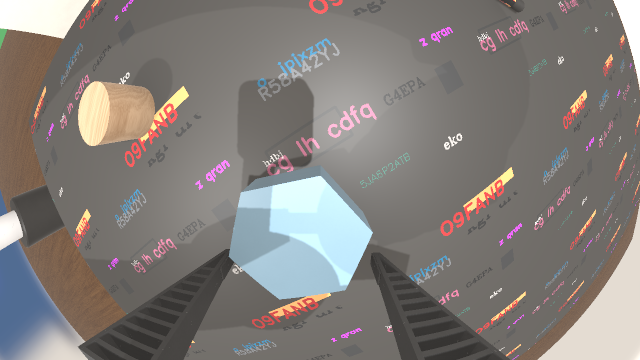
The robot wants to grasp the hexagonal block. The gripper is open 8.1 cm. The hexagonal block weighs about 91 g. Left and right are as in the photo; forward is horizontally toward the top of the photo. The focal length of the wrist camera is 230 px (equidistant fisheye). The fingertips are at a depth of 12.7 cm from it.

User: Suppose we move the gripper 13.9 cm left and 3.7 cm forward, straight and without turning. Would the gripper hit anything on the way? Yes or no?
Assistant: Yes

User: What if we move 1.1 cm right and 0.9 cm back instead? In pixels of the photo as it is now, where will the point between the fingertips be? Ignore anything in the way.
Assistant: (319, 271)
